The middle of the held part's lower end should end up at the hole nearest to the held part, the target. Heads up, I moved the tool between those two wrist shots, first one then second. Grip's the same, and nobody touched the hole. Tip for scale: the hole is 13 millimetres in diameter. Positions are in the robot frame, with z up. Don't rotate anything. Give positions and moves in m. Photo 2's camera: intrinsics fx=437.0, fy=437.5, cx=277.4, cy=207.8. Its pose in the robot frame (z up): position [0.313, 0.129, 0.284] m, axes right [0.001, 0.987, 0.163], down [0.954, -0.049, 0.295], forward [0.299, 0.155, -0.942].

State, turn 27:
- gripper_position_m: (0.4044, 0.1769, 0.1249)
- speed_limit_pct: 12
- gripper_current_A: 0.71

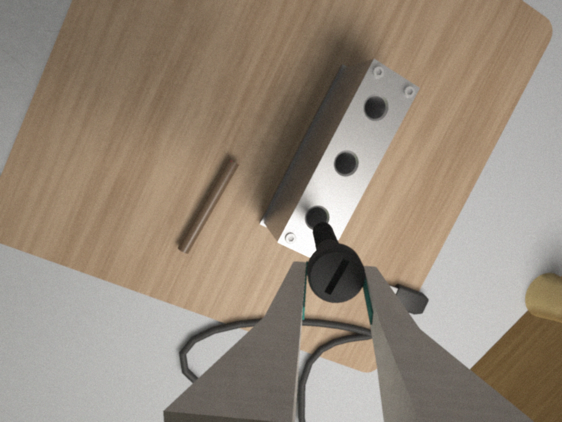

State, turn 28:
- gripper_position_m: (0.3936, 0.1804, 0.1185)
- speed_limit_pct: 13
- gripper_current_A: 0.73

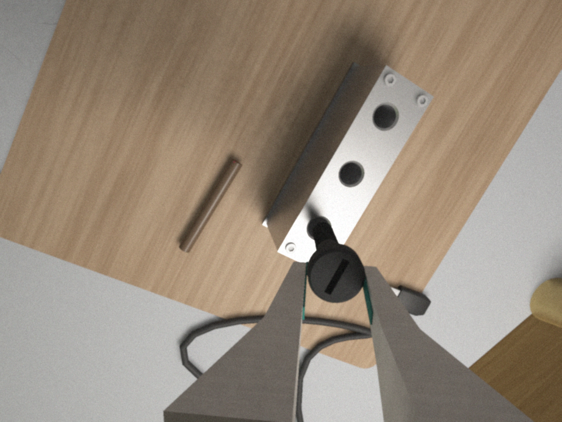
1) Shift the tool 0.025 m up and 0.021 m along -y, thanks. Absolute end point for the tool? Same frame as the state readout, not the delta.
(0.3936, 0.1594, 0.1435)

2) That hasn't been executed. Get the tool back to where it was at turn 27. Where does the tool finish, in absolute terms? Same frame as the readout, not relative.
(0.4044, 0.1769, 0.1249)

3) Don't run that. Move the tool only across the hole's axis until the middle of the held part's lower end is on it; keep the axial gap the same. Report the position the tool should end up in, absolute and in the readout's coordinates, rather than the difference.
(0.3946, 0.1803, 0.1185)
